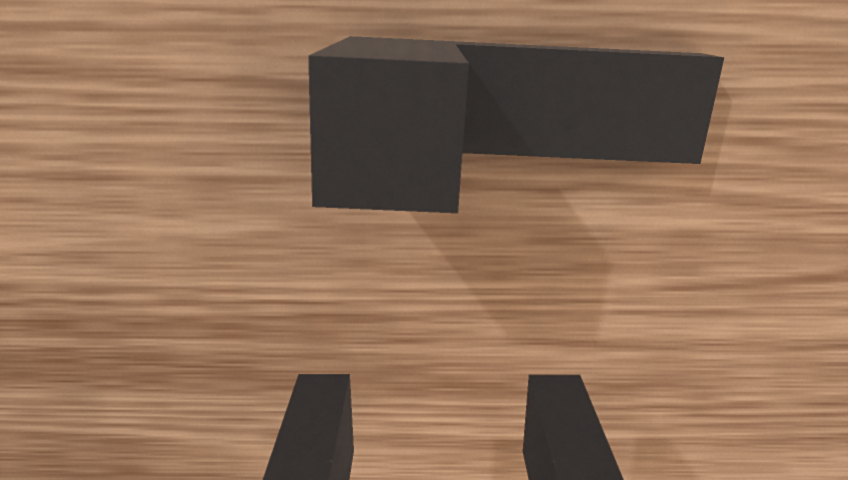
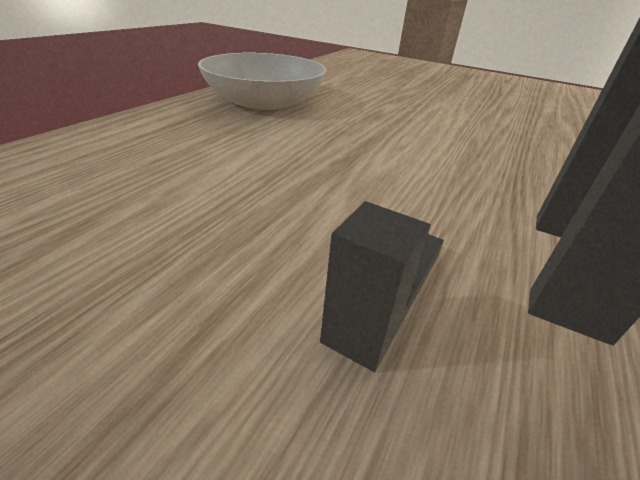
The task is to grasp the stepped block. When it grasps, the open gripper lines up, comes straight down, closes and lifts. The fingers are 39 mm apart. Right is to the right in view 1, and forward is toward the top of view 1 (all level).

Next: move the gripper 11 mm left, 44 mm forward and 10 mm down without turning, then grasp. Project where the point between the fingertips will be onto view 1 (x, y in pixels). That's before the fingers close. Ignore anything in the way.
[388, 213]

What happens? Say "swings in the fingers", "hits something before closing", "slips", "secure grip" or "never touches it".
secure grip

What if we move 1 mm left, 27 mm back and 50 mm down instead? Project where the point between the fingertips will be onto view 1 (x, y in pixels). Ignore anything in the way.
[430, 379]
